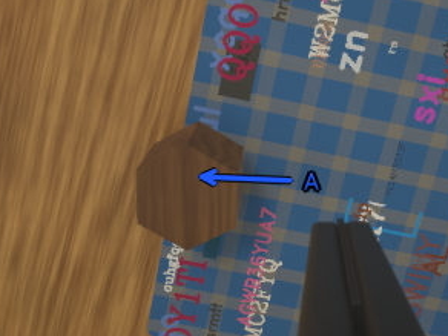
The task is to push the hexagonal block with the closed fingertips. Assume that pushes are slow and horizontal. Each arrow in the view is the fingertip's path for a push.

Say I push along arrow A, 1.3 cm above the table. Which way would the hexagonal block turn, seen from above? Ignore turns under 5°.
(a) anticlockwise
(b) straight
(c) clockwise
b
